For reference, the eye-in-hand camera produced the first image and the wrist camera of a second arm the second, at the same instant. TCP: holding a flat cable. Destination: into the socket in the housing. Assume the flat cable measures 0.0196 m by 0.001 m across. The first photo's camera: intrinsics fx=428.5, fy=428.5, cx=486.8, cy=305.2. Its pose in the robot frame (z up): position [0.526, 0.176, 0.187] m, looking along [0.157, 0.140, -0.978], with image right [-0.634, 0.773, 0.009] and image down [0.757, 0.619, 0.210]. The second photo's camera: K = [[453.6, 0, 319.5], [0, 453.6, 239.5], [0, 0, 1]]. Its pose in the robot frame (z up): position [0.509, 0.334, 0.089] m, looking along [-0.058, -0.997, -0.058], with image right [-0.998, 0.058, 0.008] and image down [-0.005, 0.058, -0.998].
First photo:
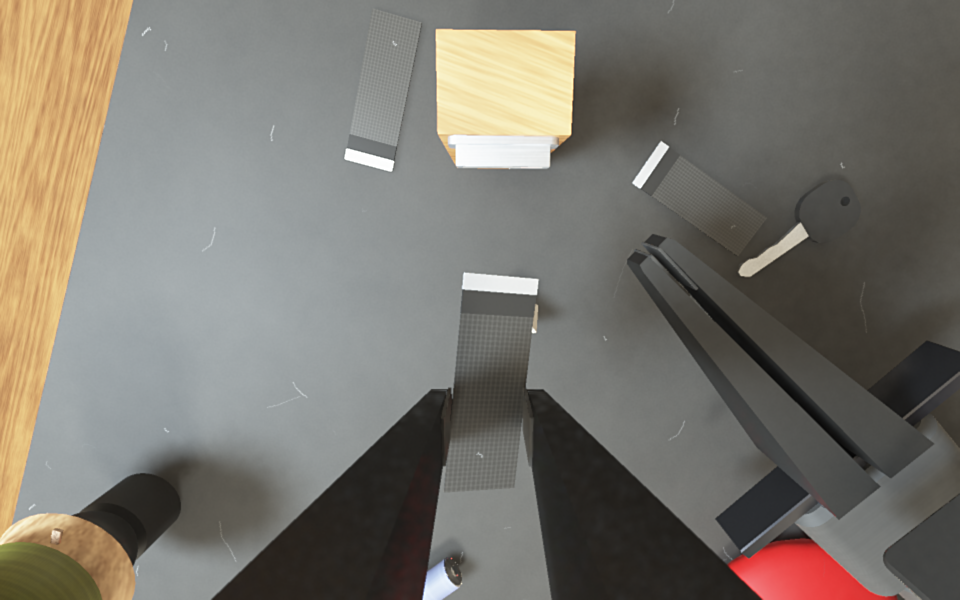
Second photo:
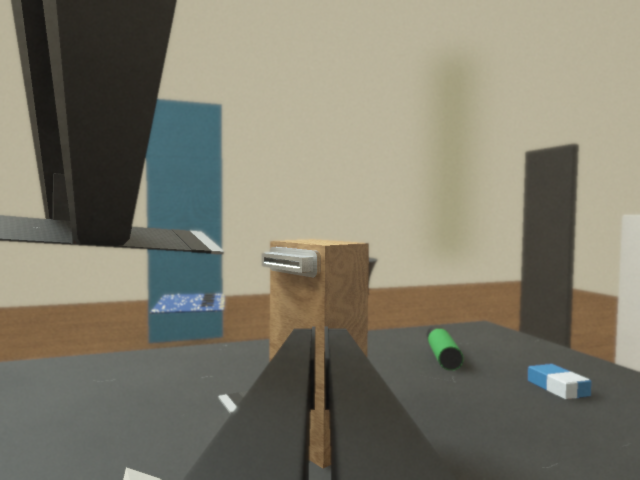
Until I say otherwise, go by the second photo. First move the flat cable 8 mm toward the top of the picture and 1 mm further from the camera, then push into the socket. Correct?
No. That move goes the wrong way. Tilt the flat cable's back end 6.3° toward the bottom of the picture and 4.8° nearer to the camera, pivoting on its tip. Turn it 15.9° anticlockwise, as seen from its back end. Shift the flat cable 8 mm toward the bottom of the picture and 1 mm further from the camera. Then slide it straight in.

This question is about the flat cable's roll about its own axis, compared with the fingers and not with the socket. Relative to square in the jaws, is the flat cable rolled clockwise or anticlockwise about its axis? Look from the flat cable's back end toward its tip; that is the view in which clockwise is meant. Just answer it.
clockwise
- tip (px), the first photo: [501, 276]
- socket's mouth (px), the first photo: [502, 167]
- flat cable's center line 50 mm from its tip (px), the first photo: [482, 464]
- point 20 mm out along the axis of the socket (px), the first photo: [501, 245]
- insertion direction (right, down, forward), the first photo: [0.01, -0.98, -0.21]
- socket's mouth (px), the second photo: [280, 262]
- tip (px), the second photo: [211, 242]
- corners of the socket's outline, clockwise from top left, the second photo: [264, 257], [298, 262], [298, 267], [264, 262]
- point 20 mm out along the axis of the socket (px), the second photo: [231, 266]
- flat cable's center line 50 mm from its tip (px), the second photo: [23, 228]
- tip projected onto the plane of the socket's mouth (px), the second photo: [280, 239]
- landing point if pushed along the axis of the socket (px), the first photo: [503, 163]

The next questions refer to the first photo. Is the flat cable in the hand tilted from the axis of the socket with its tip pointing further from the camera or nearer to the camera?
further

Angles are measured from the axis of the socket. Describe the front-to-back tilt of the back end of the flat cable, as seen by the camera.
Leaning toward the camera

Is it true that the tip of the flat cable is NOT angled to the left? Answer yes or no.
yes

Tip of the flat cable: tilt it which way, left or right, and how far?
5.2° to the left
